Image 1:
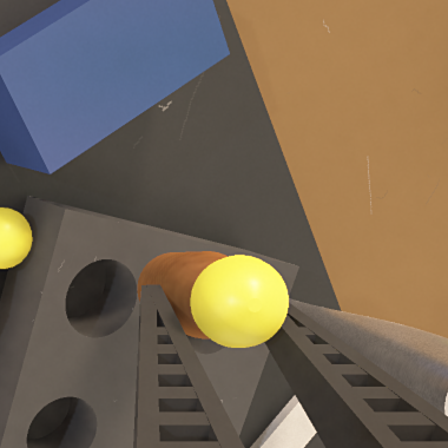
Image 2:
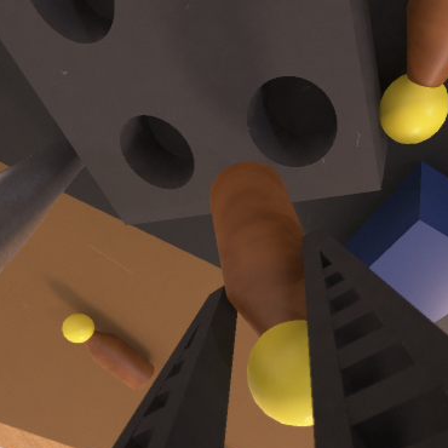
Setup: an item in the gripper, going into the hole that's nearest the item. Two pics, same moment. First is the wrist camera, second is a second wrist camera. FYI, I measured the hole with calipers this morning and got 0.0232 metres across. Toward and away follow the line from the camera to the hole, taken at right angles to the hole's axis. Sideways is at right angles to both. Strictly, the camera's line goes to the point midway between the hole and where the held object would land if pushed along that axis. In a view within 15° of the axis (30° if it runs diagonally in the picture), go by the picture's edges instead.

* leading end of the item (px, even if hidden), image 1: (172, 288)
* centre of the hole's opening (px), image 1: (101, 299)
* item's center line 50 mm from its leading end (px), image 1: (232, 300)
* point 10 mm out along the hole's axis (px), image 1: (120, 309)
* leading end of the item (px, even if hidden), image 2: (247, 195)
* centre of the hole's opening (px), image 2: (291, 125)
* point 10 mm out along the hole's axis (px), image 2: (281, 144)
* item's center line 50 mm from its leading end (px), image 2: (294, 356)
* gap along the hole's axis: 14.7 mm
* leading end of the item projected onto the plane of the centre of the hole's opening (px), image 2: (262, 165)
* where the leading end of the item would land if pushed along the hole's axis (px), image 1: (142, 274)
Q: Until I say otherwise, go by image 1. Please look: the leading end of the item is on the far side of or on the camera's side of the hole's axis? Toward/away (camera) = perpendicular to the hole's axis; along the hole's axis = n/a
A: far side
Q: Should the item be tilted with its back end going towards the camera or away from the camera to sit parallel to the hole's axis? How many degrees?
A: away, 26°
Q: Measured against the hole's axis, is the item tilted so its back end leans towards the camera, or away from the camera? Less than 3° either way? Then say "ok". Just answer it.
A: towards
